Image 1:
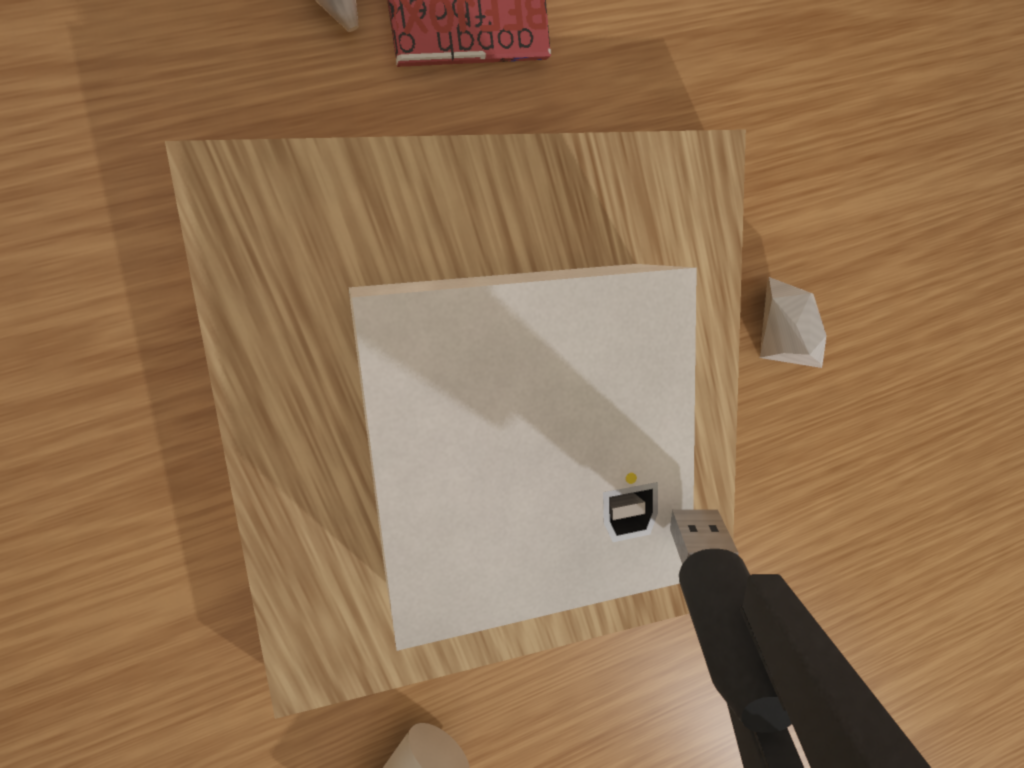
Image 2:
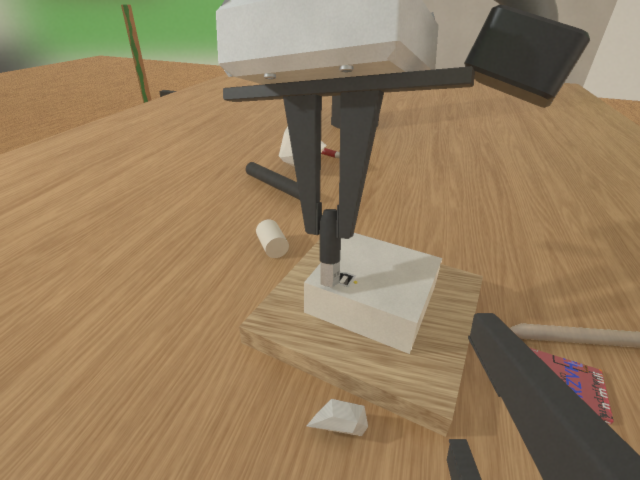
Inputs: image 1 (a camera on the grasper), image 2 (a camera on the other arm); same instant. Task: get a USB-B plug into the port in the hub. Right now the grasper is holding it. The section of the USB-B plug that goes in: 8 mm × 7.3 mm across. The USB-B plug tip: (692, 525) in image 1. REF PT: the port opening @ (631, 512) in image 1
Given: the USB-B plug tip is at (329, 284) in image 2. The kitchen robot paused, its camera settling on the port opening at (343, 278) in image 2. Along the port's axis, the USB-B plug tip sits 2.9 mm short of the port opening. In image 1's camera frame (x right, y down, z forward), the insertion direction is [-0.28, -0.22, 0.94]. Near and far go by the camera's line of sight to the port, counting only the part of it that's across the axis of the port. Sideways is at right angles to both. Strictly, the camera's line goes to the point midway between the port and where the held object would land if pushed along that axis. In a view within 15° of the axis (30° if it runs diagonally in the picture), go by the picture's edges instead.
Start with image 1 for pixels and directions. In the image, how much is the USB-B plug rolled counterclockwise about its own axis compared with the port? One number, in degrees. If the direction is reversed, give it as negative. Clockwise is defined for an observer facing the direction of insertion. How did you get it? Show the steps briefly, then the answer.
Across its leading end, its midline runs from (669, 525) to (714, 525)
Matched to the port, that would run from (669, 525) to (714, 524)
So it's rolled about 1° clockwise
Answer: -1
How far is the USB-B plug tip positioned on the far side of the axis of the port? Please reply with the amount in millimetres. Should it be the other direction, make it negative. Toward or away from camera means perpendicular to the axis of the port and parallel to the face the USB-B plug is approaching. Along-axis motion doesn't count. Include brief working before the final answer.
Image 1: leading end at (692, 525), port at (631, 512)
Image 2: leading end at (329, 284), port at (343, 278)
Let g be the gap along the axis, d the offset away from image 1's camera, and s the offset downward in image 1
s ≈ -5.3 mm
In image 1 it looks 9.3 mm out along the axis: 0.6 g + 0.8 d + 0.03 s = 9.3
In image 2 it looks -3.4 mm out along the axis: 0.77 g - 0.26 d + 0.59 s = -3.4
Solving: g = 2.9 mm, d = 9.6 mm
Answer: 9.6
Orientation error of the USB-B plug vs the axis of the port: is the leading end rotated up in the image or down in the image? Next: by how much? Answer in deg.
20° up
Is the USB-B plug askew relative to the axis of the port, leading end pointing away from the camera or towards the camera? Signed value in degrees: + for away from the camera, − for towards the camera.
5
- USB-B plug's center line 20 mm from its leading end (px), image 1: (726, 608)
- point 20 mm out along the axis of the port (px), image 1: (694, 569)
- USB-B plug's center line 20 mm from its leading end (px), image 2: (330, 245)
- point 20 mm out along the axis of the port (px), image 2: (346, 247)
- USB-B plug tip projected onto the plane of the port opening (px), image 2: (329, 288)
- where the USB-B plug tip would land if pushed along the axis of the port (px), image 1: (683, 518)
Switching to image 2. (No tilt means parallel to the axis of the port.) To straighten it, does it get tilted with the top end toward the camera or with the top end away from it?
Top toward
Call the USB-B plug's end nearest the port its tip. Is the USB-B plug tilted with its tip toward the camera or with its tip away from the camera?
It's tilted 20° with its tip toward the camera.
